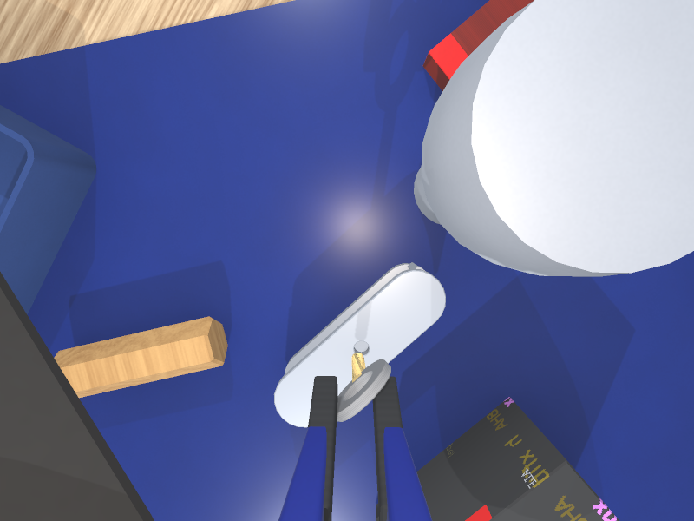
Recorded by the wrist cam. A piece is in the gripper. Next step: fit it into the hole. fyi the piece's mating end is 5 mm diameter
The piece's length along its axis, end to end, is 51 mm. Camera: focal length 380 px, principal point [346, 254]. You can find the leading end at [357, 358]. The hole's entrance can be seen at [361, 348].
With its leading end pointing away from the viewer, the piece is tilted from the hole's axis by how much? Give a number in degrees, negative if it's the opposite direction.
7
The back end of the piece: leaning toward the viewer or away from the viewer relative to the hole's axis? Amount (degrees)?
toward, 7°
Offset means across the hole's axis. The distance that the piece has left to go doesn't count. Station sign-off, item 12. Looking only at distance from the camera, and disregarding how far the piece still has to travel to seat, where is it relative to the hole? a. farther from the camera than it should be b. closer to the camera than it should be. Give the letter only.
a
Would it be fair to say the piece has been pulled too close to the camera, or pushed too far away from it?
pushed
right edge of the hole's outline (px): [368, 348]
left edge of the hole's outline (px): [354, 349]
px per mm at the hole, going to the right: 2.5
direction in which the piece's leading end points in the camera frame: [0.01, 0.05, 1.00]
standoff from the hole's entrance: 4.9 mm
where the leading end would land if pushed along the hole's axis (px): [357, 354]
